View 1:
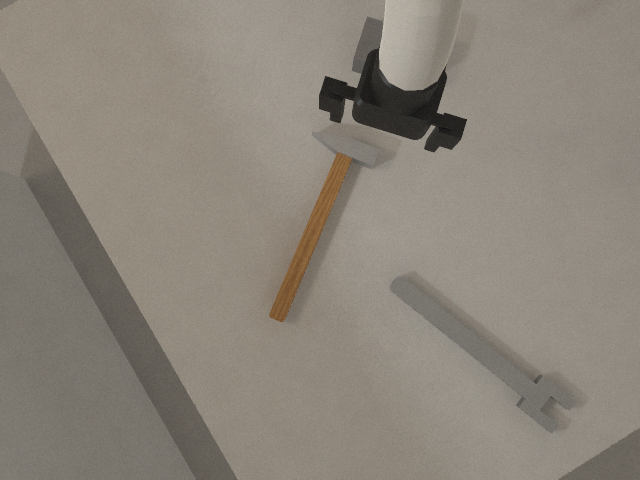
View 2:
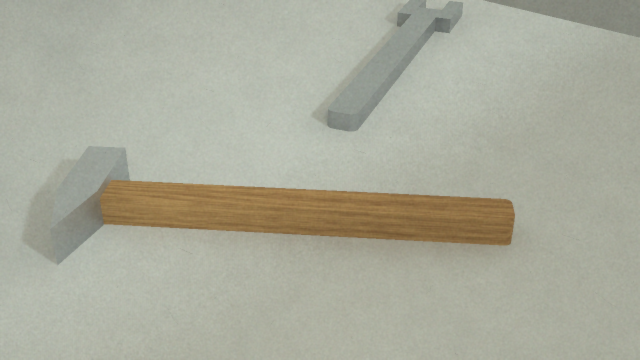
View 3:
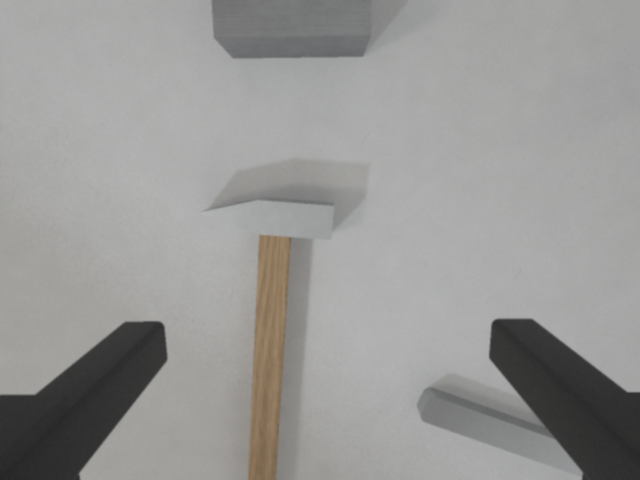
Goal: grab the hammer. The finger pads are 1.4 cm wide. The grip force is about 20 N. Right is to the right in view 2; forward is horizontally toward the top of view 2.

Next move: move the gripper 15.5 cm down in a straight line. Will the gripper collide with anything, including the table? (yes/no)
no
